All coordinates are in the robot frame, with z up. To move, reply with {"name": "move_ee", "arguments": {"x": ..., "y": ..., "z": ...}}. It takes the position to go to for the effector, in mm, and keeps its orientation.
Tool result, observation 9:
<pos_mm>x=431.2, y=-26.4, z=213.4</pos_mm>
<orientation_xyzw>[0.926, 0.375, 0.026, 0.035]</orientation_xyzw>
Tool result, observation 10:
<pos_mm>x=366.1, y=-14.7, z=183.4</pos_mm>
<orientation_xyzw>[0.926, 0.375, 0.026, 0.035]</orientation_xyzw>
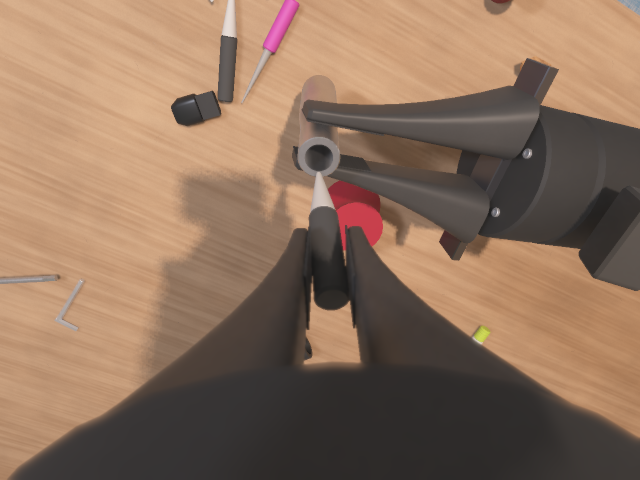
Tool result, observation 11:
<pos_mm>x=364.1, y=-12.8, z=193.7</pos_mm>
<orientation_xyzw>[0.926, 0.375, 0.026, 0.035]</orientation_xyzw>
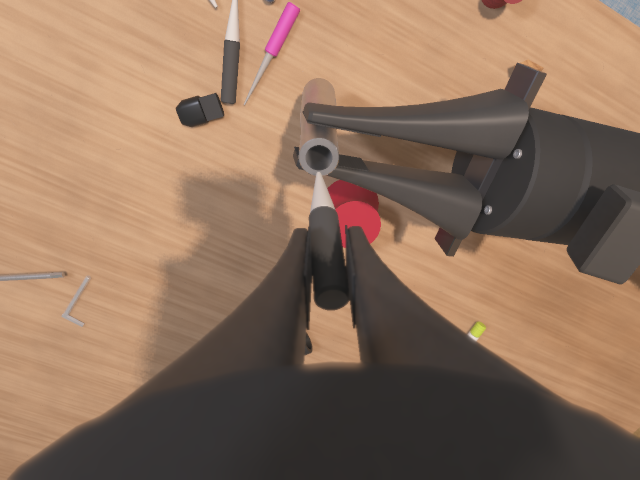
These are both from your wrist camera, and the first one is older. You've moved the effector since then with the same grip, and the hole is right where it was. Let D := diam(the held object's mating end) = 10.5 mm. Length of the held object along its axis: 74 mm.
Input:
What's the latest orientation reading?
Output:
[0.926, 0.375, 0.026, 0.035]

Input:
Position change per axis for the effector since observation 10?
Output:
x=-2.0, y=1.9, z=10.3

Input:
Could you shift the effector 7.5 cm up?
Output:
{"name": "move_ee", "arguments": {"x": 364.1, "y": -12.8, "z": 268.7}}
